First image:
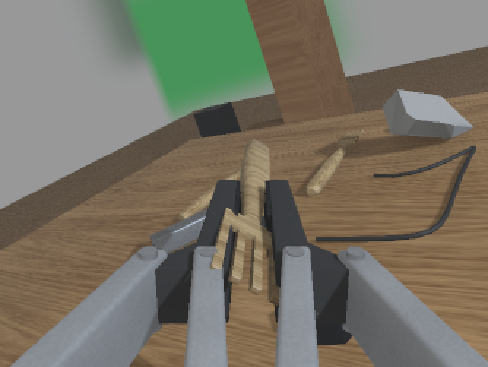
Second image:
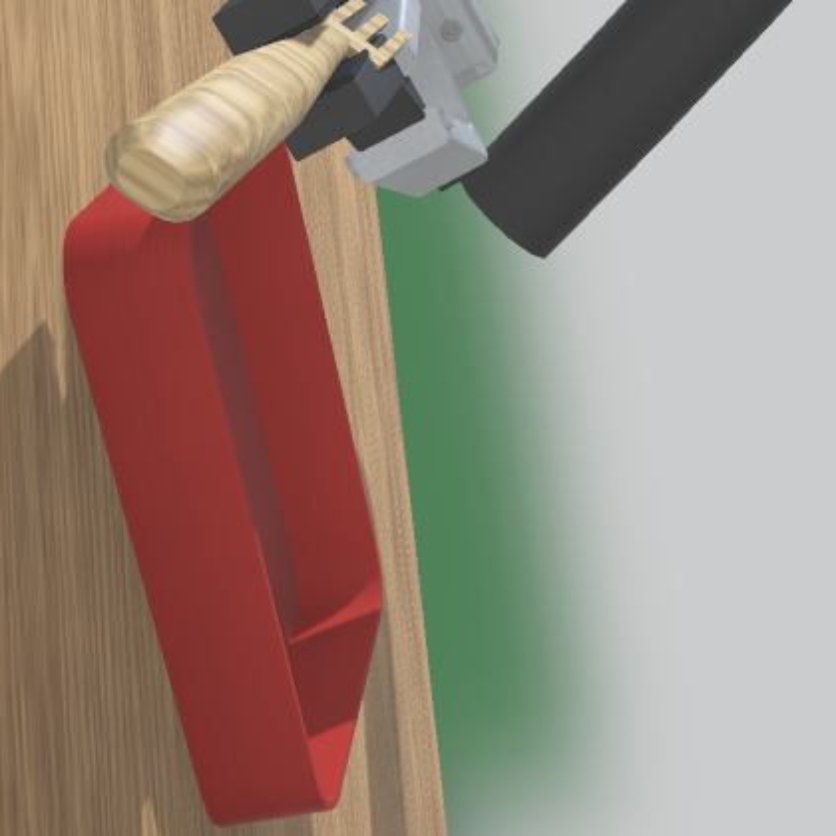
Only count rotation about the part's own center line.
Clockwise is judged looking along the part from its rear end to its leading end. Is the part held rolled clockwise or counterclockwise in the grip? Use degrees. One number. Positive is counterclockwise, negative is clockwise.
-28
